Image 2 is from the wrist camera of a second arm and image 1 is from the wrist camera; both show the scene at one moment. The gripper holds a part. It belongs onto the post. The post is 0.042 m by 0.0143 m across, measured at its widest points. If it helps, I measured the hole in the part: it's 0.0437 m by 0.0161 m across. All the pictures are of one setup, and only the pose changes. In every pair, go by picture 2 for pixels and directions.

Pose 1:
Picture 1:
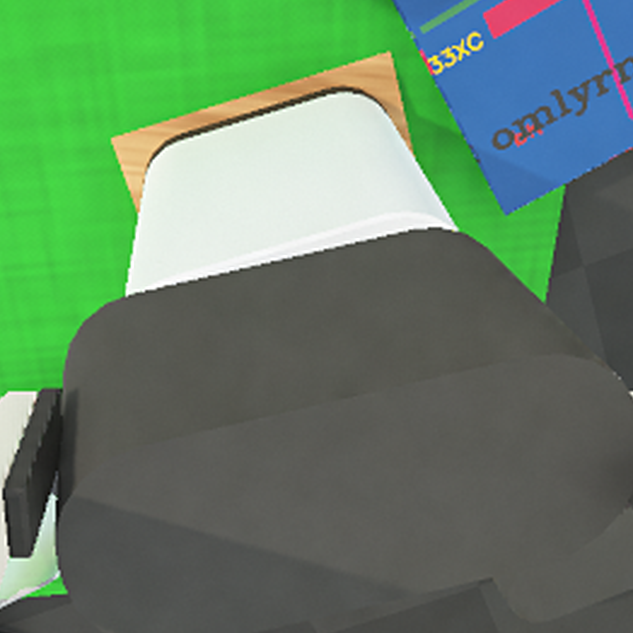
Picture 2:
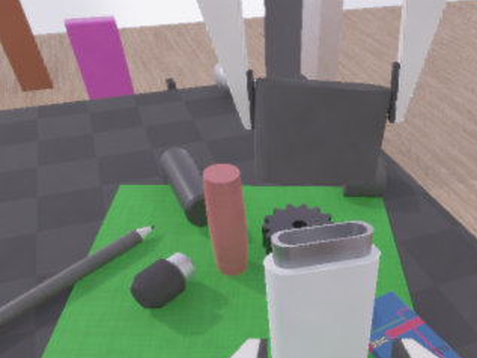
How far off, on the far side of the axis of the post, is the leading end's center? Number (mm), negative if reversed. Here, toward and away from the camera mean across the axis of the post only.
10
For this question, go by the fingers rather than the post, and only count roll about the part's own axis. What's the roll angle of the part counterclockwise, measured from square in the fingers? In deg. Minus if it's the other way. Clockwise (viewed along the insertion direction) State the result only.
11
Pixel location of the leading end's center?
(315, 176)
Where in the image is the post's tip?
(323, 233)

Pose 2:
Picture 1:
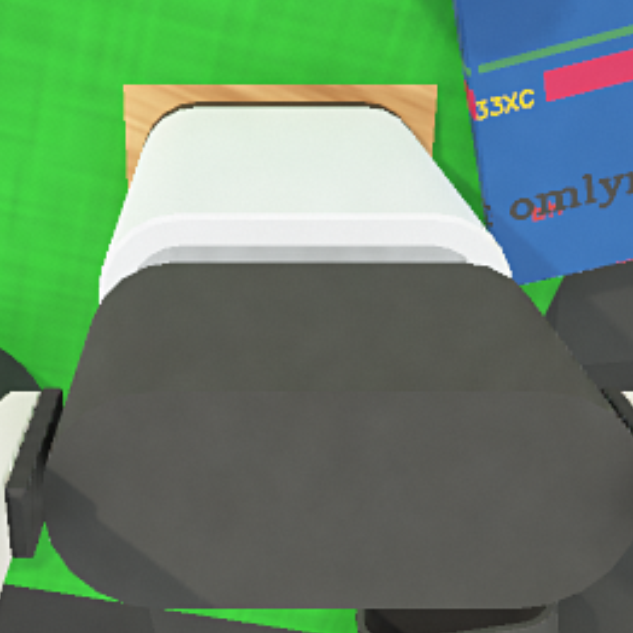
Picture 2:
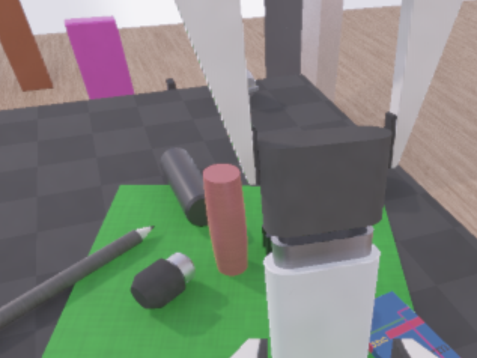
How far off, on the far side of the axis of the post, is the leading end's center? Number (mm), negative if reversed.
0
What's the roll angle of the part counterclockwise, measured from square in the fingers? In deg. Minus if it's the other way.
0
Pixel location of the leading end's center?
(323, 221)
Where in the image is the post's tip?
(323, 233)

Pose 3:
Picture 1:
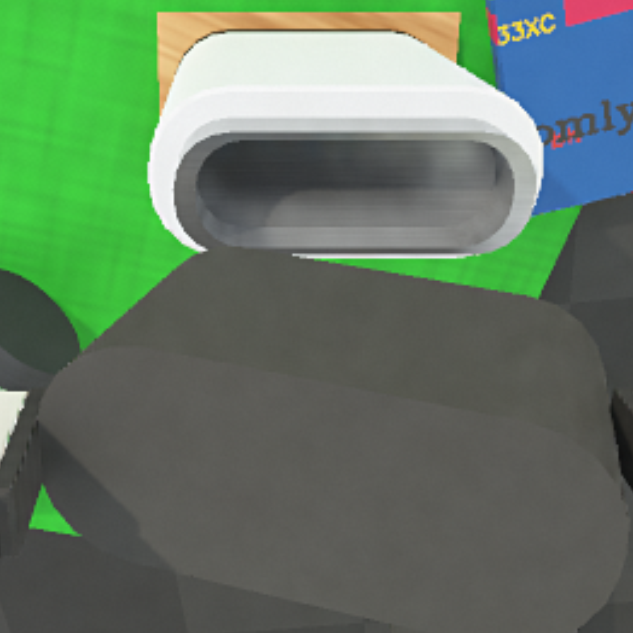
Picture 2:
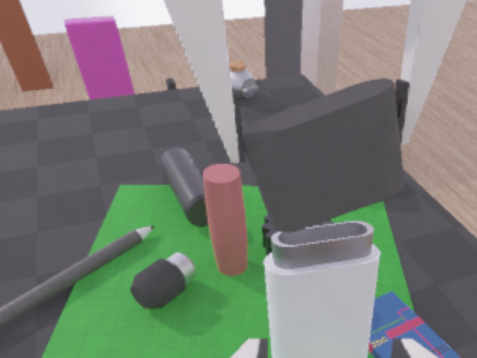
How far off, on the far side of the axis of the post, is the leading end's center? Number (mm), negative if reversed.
-13
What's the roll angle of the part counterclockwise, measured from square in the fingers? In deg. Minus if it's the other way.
-6
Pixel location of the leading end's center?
(336, 203)
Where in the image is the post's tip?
(323, 233)

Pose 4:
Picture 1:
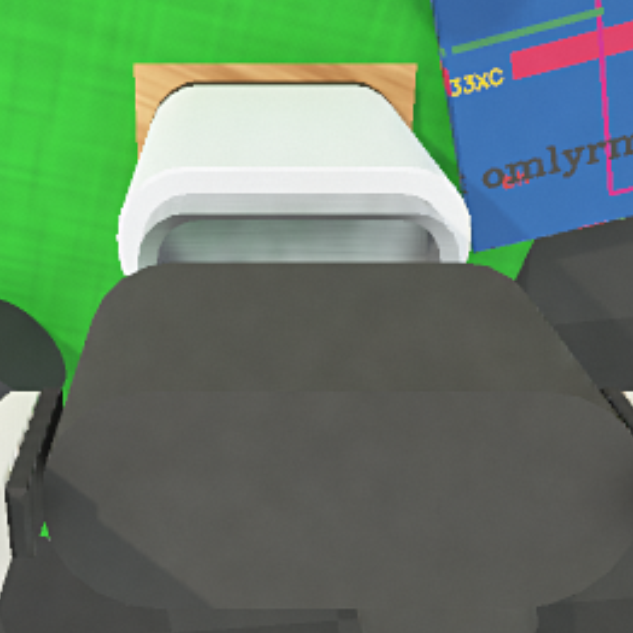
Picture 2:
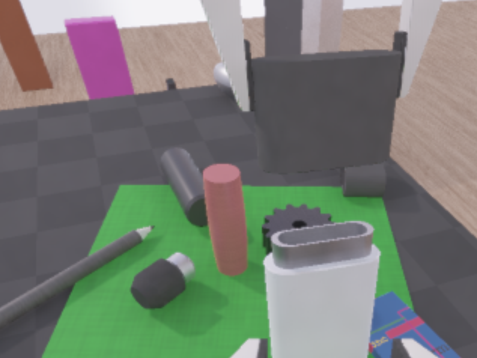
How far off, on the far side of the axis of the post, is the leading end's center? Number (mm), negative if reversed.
0
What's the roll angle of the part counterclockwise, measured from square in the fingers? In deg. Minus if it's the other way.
0
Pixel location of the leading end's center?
(324, 160)
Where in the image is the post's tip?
(323, 233)
